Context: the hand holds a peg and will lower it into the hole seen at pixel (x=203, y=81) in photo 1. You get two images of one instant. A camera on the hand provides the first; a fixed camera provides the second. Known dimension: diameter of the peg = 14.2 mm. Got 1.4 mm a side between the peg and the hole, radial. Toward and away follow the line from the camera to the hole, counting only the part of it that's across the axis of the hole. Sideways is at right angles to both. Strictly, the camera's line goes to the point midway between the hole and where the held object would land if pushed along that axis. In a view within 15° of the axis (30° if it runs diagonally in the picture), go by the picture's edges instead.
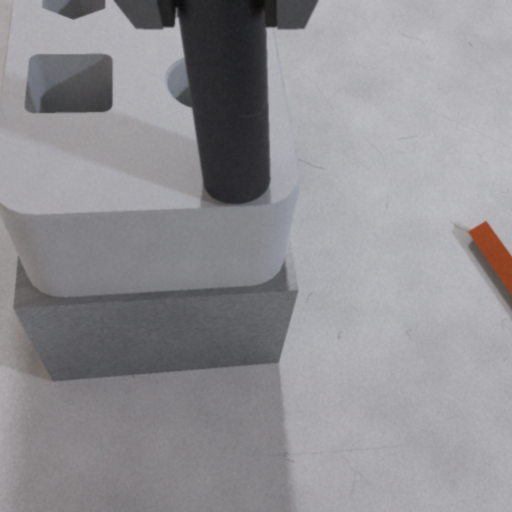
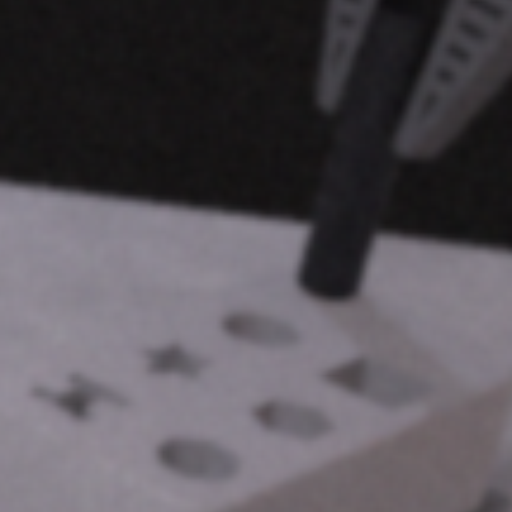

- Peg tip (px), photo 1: (236, 179)
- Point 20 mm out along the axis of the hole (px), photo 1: (204, 7)
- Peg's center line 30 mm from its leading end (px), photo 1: (226, 56)
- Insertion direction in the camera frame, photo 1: [-0.11, 0.52, 0.85]
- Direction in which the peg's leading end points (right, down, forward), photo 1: [0.00, 0.59, 0.81]
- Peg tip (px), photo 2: (327, 284)
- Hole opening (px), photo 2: (262, 327)
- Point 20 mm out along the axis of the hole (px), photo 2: (282, 244)
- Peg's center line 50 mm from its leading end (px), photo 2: (385, 87)
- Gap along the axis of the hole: 1.2 mm
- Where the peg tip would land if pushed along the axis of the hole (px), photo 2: (326, 288)
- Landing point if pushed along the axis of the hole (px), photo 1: (236, 182)

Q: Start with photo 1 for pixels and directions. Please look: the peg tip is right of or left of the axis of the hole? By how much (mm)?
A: Right, 8.0 mm

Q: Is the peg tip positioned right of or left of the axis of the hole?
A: Right

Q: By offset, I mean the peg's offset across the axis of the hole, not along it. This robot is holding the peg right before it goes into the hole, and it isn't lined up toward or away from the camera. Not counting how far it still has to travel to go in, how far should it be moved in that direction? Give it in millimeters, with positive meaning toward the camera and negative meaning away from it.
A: -29.5 mm

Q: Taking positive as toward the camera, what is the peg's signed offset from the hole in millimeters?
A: +29.5 mm

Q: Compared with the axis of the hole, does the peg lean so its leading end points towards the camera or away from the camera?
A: Towards

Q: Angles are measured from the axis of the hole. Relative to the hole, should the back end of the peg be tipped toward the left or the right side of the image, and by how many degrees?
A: Toward the right side, 6 degrees

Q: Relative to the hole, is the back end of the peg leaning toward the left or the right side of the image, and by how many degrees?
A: Toward the left side, 6 degrees

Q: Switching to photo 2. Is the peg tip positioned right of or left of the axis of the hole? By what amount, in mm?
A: Right, 11.4 mm

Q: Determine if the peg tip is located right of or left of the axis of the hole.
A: Right

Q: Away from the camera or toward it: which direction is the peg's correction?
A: Toward the camera.

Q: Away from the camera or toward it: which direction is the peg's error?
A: Away from the camera.
